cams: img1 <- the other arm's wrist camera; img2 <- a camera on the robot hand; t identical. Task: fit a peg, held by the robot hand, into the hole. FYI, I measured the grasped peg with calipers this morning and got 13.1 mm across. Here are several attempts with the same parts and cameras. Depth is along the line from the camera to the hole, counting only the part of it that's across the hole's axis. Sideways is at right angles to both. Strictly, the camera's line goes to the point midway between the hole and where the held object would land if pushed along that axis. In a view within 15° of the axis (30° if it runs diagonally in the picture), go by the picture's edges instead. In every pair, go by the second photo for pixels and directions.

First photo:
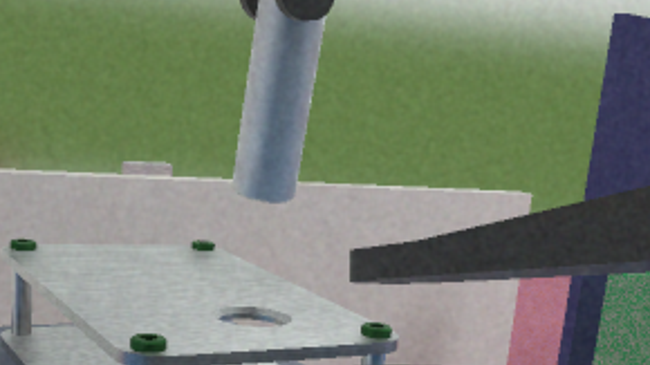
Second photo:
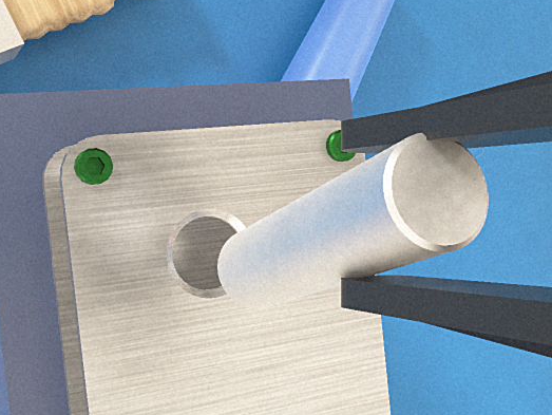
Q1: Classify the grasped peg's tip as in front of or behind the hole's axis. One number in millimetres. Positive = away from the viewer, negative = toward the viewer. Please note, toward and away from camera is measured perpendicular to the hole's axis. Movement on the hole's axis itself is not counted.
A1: -0.5
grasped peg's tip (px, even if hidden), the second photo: (255, 268)

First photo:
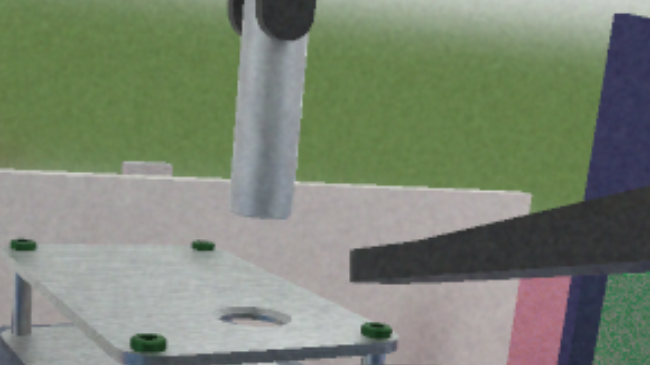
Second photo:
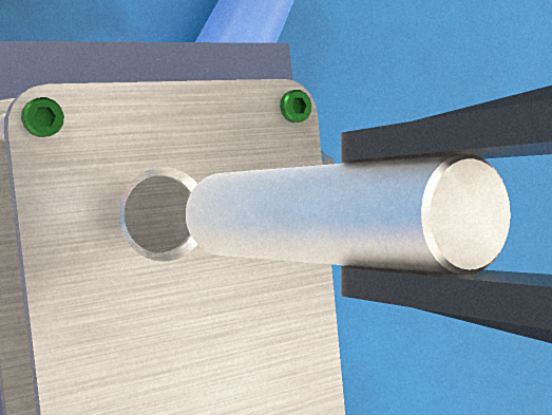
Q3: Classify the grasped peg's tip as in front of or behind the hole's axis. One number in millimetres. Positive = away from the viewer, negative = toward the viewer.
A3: 0.0
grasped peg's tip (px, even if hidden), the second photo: (221, 214)

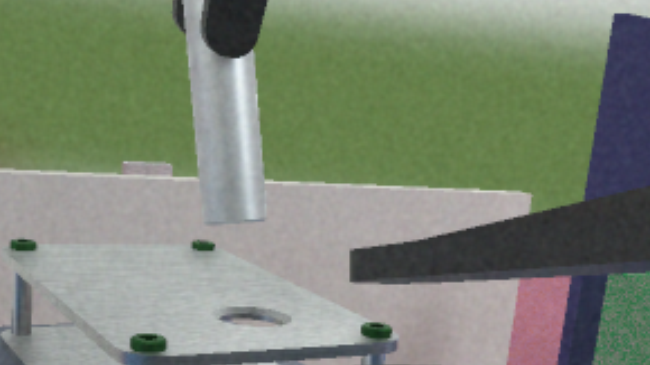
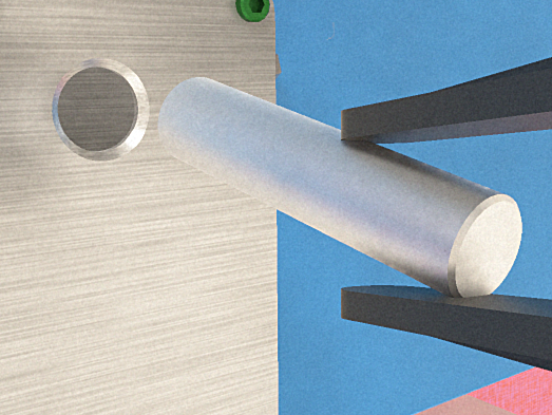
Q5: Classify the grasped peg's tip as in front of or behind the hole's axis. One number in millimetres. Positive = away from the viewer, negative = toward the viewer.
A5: +5.3
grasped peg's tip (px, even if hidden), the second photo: (192, 118)

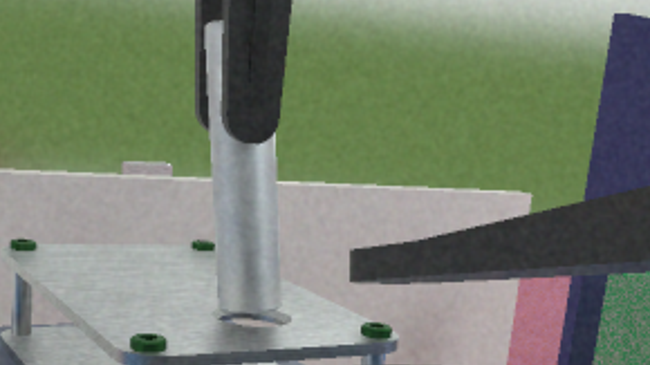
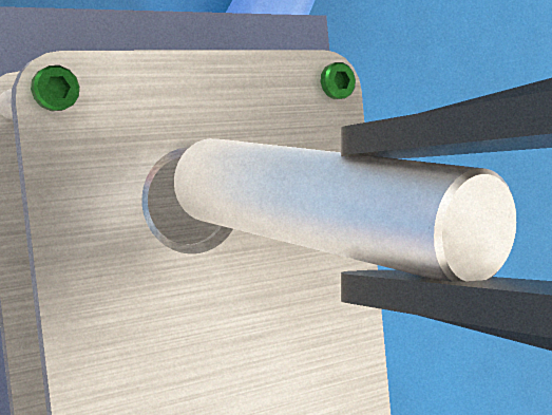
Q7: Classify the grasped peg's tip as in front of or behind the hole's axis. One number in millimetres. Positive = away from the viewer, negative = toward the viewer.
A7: +1.9
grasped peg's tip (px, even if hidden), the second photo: (209, 179)

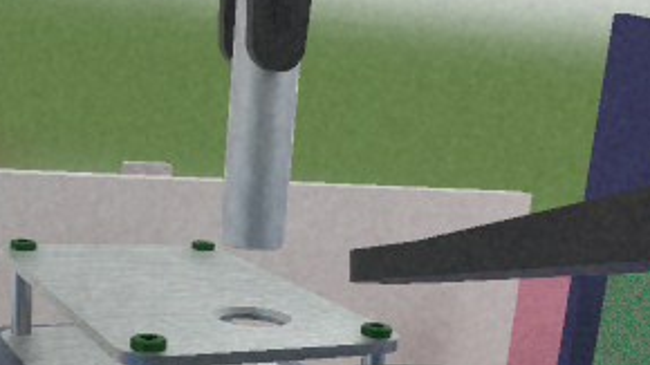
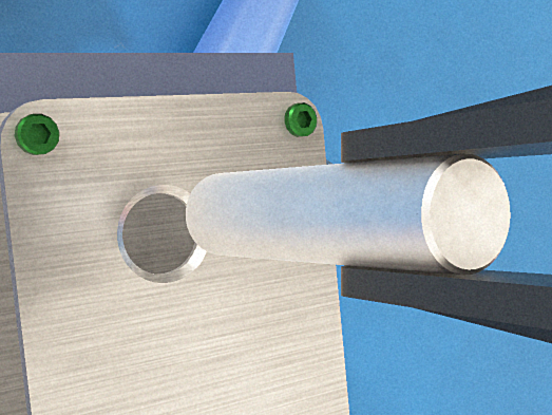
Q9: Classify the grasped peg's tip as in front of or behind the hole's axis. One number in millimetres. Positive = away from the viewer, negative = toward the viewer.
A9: +2.5
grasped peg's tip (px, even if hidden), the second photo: (221, 214)

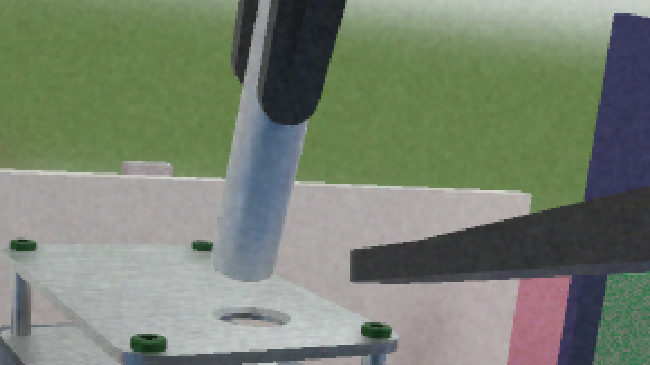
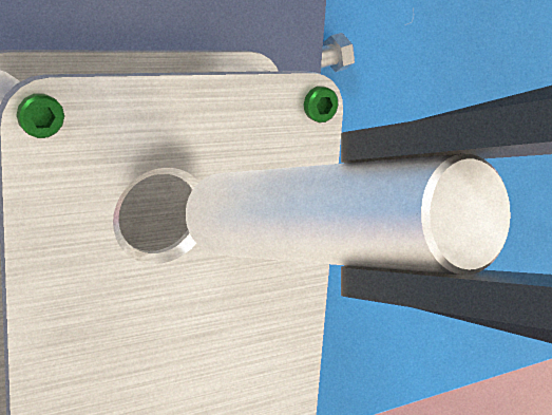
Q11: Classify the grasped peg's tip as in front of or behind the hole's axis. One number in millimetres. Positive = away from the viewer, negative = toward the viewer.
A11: +1.8
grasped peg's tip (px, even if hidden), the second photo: (221, 214)
